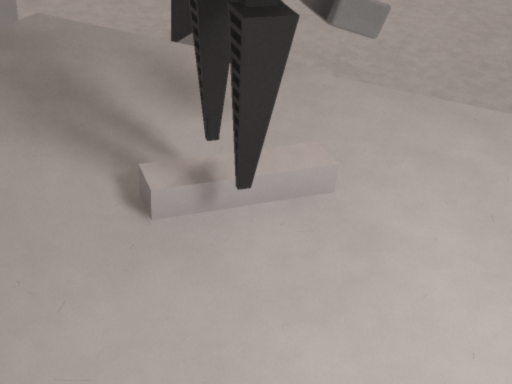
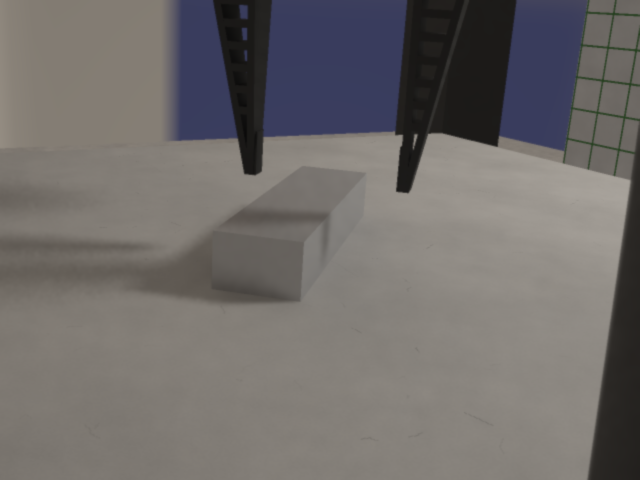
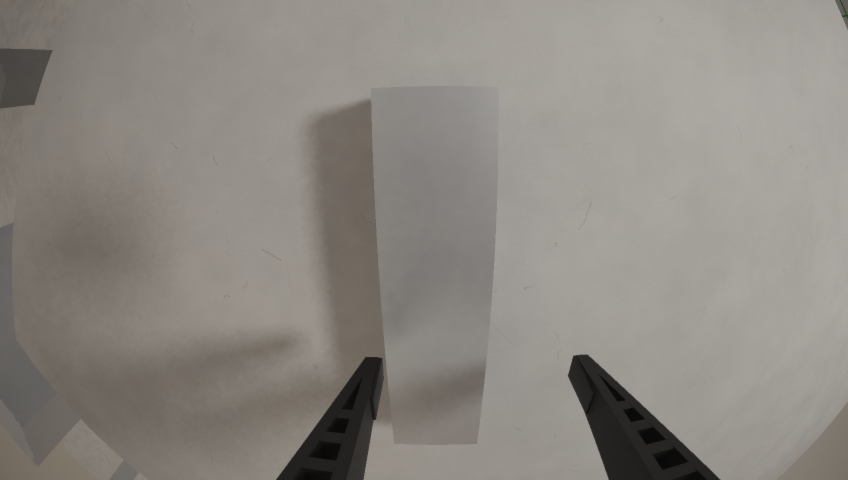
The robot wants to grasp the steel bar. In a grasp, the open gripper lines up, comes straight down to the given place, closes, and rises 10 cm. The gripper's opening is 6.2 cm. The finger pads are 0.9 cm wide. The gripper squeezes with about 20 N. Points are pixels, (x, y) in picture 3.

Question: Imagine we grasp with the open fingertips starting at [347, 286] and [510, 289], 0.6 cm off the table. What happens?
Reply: It's held firmly, and lifts cleanly.
